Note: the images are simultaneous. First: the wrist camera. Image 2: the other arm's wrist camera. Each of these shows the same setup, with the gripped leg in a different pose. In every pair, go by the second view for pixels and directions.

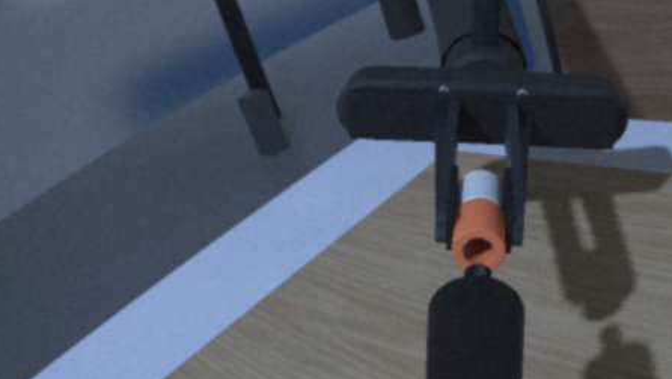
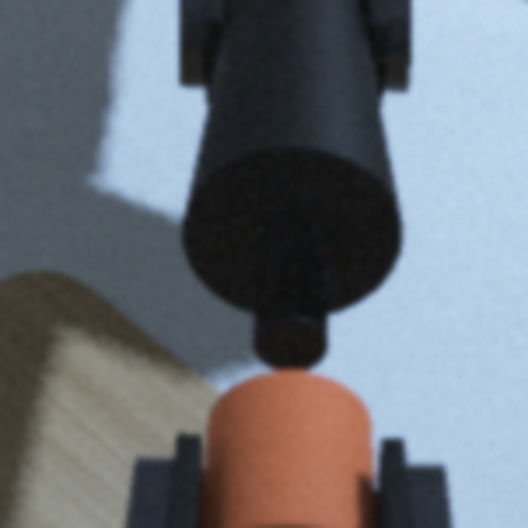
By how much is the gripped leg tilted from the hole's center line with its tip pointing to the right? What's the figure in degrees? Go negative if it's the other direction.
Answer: 0
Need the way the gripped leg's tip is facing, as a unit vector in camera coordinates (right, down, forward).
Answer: [-0.03, 0.44, -0.90]

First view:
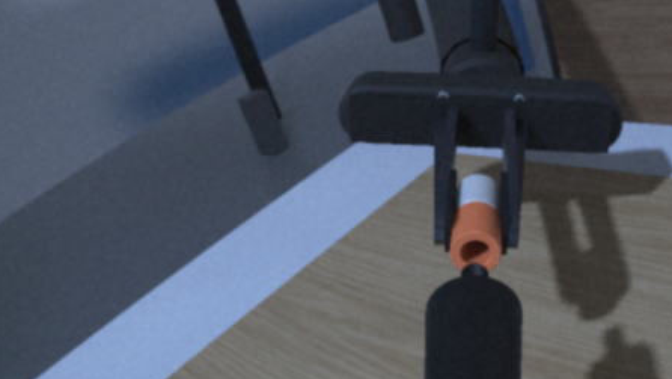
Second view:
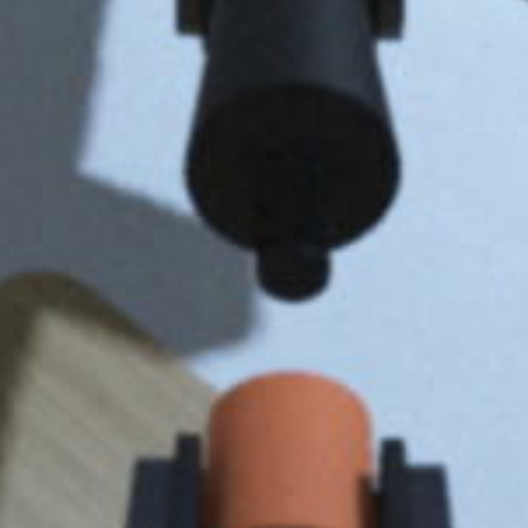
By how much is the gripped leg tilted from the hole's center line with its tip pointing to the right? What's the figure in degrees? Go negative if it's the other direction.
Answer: 1
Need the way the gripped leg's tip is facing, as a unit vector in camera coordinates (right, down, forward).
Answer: [-0.01, 0.44, -0.90]

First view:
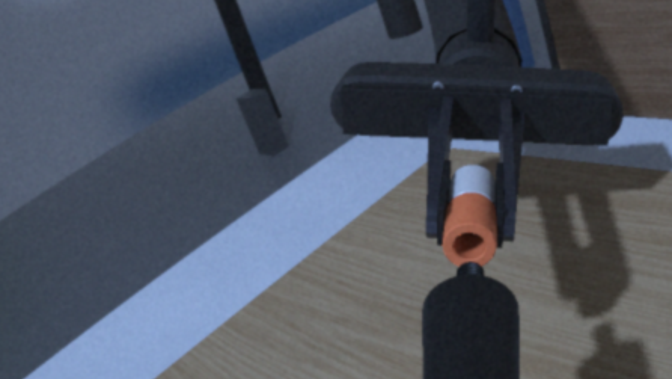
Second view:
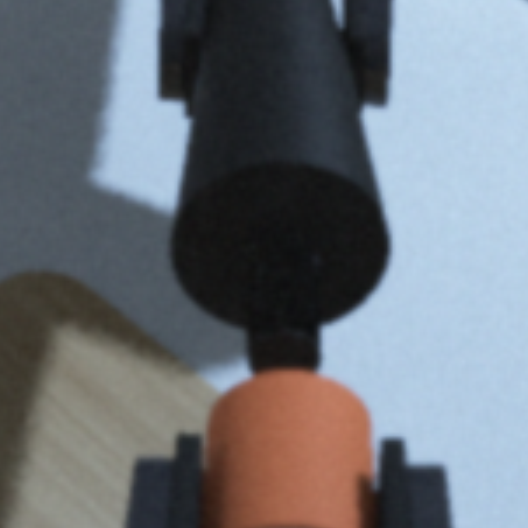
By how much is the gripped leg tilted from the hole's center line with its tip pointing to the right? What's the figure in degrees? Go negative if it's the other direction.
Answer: 2
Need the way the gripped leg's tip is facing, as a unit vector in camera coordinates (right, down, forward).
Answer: [0.01, 0.44, -0.90]

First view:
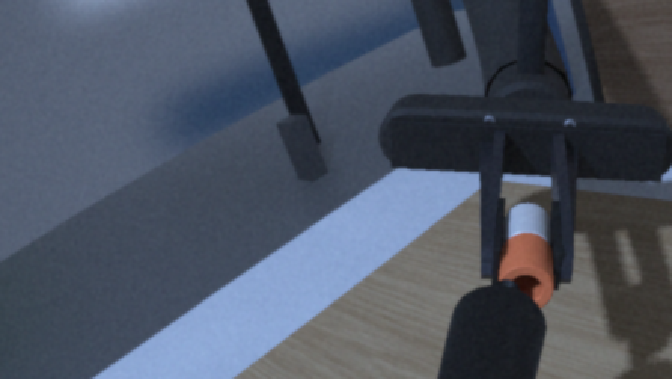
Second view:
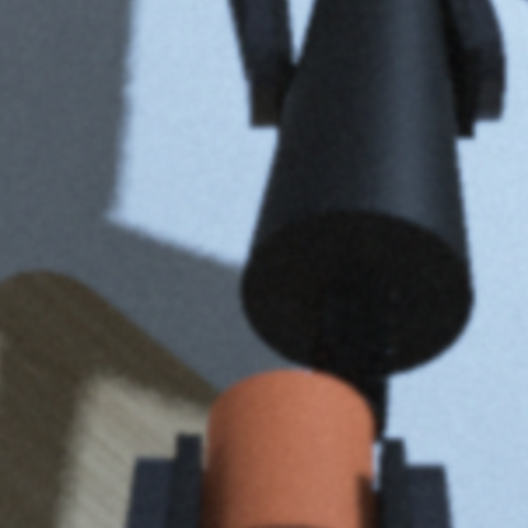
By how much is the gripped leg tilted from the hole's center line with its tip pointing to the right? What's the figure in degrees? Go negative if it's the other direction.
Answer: -4
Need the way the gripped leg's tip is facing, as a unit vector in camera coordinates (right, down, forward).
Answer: [-0.10, 0.48, -0.87]
